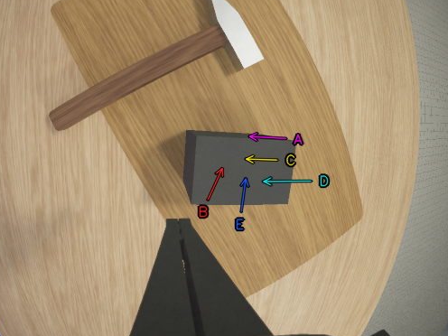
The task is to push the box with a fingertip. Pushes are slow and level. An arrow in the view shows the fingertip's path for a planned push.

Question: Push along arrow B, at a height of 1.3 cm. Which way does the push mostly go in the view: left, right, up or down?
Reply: up

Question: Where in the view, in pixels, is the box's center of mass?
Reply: (233, 163)

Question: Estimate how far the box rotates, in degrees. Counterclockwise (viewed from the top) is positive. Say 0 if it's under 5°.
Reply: 0
